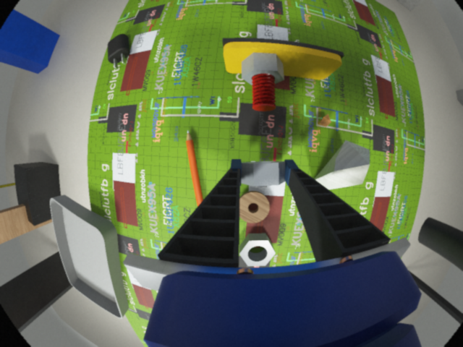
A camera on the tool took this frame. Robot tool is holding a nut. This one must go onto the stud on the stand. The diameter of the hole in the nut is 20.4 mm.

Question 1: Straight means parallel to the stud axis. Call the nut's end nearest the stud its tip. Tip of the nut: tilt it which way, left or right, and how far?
2° to the right
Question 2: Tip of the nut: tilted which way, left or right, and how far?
2° to the left
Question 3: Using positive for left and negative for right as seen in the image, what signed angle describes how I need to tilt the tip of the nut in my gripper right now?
-2°
